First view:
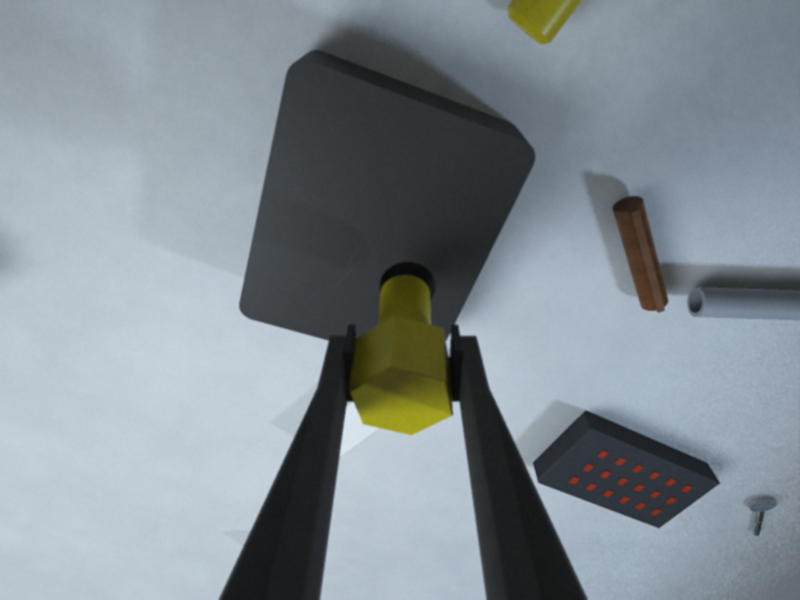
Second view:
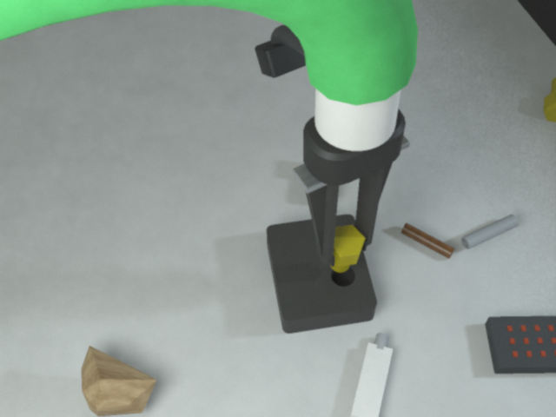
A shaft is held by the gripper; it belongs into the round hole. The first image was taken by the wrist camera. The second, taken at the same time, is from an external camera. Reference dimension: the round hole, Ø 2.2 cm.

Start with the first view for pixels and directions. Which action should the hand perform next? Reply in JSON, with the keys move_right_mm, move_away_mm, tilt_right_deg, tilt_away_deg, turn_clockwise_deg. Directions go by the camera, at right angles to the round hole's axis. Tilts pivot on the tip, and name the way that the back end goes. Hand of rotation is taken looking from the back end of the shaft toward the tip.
{"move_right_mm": 0.8, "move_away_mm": 5.8, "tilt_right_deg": 1, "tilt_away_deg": -8, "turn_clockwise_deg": 0}

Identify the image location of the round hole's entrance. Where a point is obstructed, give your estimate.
[407, 286]

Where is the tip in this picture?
[405, 291]

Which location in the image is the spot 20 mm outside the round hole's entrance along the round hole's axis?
[407, 315]

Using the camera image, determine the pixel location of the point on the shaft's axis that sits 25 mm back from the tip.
[404, 340]

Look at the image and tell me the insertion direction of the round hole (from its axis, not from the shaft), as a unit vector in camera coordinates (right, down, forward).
[0.00, -0.54, 0.84]

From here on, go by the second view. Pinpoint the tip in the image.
[339, 264]

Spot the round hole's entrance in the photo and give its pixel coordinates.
[343, 275]

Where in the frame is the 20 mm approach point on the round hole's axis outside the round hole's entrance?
[344, 264]

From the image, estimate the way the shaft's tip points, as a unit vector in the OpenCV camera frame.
[-0.04, 0.45, 0.89]

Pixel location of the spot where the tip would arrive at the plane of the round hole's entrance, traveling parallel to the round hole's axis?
[338, 271]

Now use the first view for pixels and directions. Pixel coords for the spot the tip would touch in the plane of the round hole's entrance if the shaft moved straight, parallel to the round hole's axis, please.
[405, 273]

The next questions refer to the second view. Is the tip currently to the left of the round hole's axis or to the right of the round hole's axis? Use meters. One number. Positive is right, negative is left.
-0.0043

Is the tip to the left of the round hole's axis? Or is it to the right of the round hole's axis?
Left

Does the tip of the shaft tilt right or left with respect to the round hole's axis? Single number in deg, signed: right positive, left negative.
-4

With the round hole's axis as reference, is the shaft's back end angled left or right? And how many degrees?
Right, 4°
